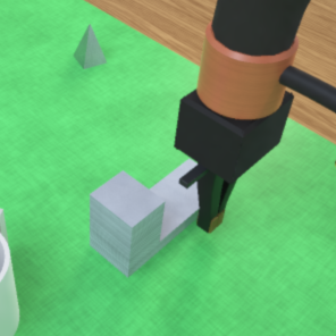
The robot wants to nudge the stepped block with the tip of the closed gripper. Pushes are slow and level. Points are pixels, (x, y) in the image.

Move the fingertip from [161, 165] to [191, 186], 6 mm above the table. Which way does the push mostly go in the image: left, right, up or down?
right

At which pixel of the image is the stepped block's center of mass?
[143, 216]

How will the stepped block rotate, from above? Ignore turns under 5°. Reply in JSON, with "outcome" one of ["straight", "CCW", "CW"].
{"outcome": "CW"}
